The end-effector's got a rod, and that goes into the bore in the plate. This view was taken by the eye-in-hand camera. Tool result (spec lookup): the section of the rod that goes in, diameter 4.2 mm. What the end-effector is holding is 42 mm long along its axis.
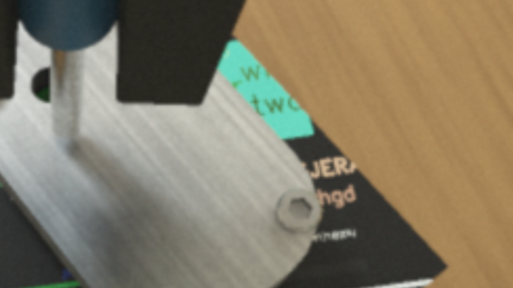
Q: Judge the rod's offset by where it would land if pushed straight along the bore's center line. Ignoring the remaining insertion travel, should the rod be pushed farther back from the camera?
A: Yes.
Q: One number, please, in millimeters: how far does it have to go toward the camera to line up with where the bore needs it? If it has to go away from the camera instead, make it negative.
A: -7.8 mm
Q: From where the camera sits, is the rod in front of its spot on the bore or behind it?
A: in front
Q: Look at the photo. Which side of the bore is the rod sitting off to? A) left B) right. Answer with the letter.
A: B
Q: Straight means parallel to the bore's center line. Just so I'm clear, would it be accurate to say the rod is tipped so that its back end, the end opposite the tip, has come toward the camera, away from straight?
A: No
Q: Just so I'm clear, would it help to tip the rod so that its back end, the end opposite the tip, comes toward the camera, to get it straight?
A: Yes
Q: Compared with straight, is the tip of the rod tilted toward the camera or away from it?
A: The tip is tilted 2° toward the camera.
